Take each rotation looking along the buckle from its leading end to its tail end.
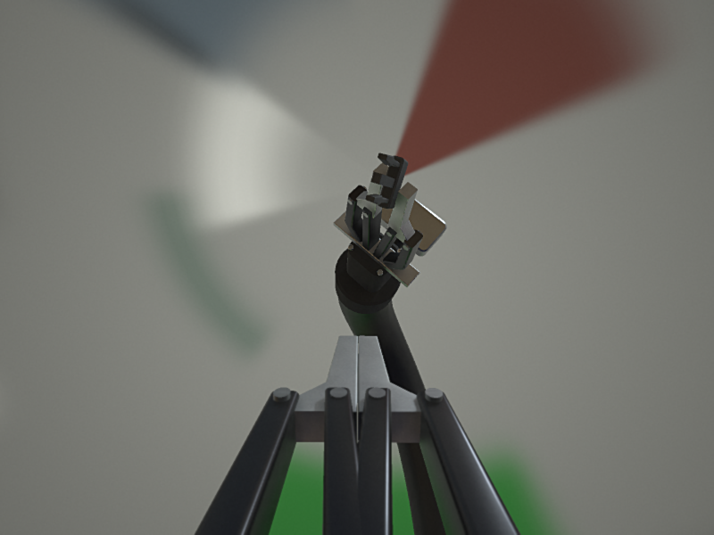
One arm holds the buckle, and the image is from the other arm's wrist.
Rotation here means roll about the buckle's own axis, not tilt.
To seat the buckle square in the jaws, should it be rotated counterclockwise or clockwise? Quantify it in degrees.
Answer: 20 deg clockwise
